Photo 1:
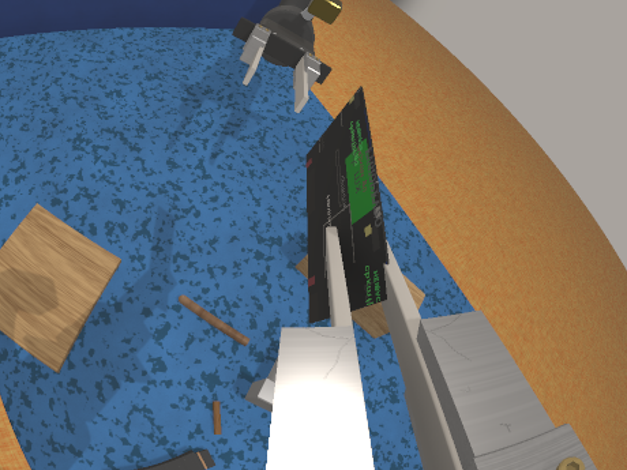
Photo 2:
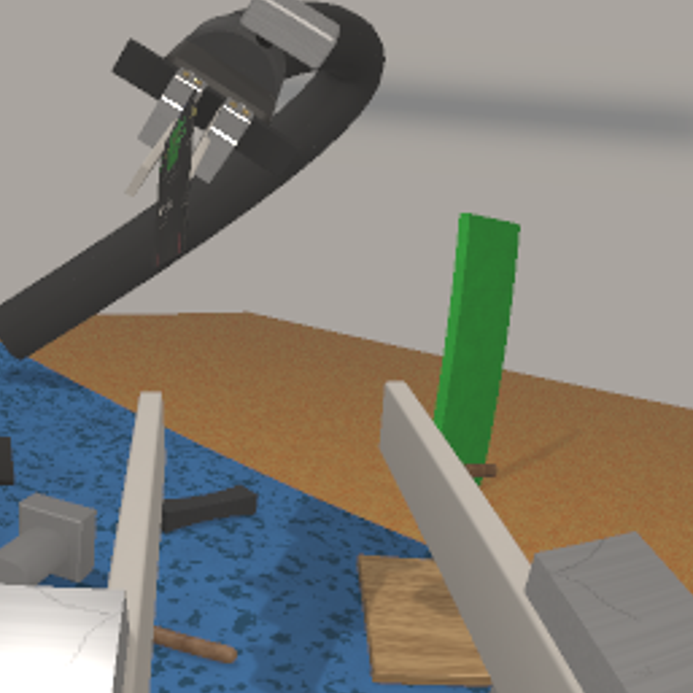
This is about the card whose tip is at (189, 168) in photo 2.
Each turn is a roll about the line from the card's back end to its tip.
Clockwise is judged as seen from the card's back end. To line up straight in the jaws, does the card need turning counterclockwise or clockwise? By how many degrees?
Counterclockwise, 27°
